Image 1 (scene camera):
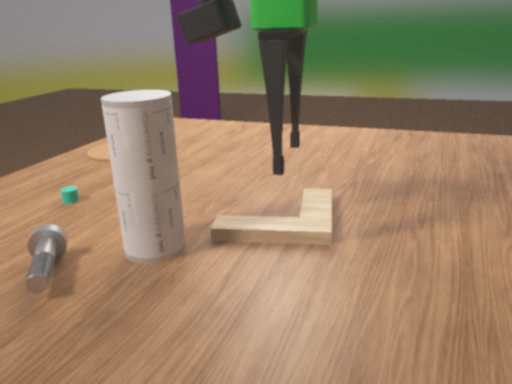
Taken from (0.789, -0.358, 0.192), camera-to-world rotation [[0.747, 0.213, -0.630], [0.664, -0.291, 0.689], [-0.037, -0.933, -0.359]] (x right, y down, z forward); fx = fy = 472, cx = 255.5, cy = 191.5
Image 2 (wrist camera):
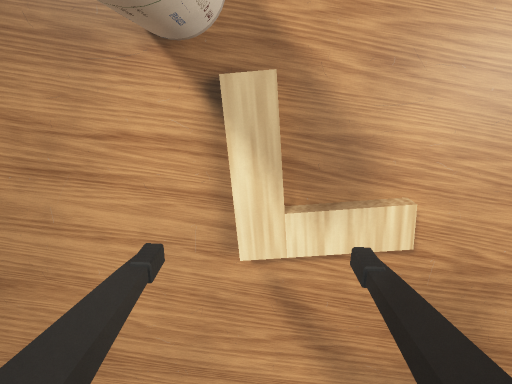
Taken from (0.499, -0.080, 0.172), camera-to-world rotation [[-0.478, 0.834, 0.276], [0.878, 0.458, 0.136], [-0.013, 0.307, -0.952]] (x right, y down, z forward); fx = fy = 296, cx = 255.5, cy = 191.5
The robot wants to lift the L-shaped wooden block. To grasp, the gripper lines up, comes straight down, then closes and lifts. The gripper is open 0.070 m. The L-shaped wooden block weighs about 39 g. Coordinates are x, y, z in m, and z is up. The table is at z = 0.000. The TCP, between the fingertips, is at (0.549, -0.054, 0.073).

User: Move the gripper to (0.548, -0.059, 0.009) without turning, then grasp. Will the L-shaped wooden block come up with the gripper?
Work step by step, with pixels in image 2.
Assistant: Open fingertips: (191, 192) and (312, 194)
Their height above the table: 0.009 m
Way in: clear.
The fingers overlap it by 0.003 m from their tips.
Width at the pads: 0.029 m
Once gripped, the pads press on it about 5° from head-on.
Weight: about 39 g
Center of mass: (295, 195), 0.023 m horizontally from the middle of where it's gripped
The pads can hold that.
Answer: Yes.
